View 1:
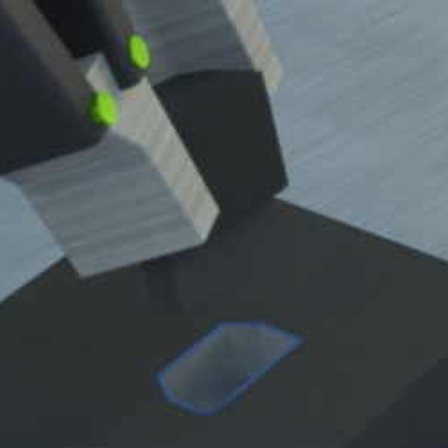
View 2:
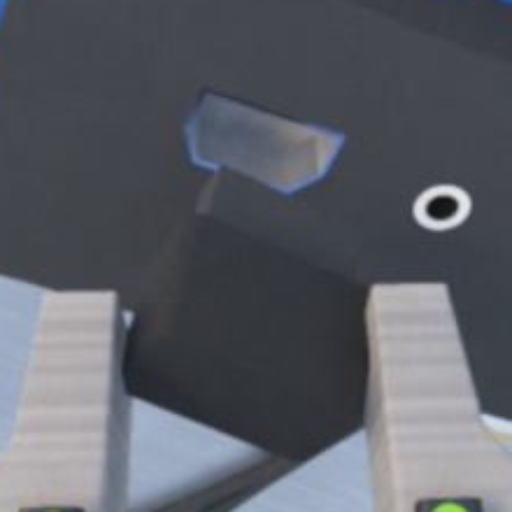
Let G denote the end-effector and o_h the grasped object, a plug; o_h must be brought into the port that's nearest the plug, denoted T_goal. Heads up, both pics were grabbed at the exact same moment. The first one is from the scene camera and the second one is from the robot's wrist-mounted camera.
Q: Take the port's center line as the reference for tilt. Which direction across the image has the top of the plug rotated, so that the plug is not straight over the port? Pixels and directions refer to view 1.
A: Left

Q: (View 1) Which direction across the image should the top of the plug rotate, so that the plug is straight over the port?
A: Right

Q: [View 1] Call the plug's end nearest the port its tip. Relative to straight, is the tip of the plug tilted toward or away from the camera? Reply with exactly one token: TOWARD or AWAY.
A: TOWARD

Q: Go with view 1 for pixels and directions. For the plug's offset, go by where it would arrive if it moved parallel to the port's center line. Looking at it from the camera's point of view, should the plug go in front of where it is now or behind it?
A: behind

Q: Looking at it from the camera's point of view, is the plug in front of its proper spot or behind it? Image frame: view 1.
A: front

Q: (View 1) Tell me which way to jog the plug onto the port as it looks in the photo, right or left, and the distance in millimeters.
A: Right, 1.1 millimeters

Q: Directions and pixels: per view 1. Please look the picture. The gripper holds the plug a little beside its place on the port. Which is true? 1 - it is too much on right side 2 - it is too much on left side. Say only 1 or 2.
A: 2

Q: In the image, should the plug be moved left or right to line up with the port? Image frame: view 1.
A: Right

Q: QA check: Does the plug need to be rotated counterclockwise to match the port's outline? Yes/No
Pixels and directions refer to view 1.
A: Yes

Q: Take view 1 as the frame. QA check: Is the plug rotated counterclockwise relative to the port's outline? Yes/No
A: No
